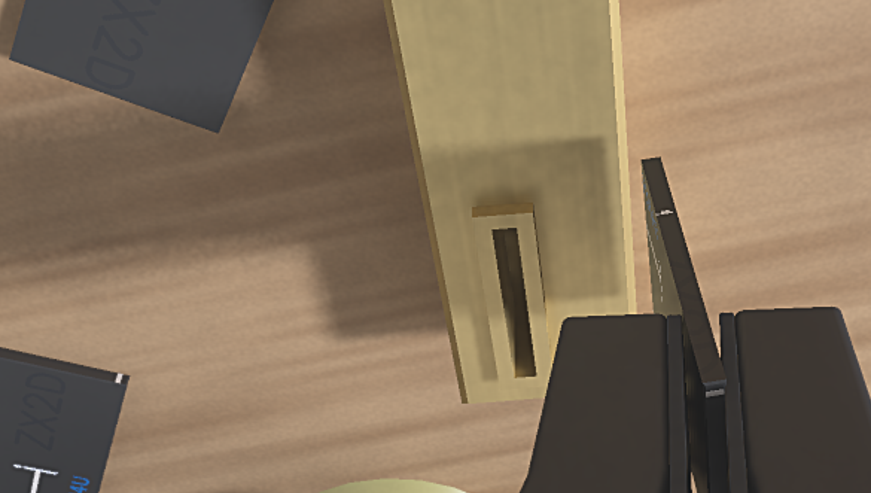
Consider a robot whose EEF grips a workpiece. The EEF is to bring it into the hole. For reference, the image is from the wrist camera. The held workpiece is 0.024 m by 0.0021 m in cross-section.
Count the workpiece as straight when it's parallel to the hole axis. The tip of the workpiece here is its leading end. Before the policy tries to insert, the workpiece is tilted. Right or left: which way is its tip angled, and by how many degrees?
Left, 5 degrees
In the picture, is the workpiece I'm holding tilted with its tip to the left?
Yes
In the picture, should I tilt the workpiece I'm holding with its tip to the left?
No
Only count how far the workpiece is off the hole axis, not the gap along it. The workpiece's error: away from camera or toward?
Toward the camera.
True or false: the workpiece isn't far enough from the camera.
True
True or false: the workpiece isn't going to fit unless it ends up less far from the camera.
False
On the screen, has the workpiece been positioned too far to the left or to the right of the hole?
It has been positioned too far to the right.
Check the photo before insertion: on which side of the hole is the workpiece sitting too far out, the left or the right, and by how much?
The right, 16.7 mm
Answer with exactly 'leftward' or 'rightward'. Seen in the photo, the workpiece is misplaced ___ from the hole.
rightward
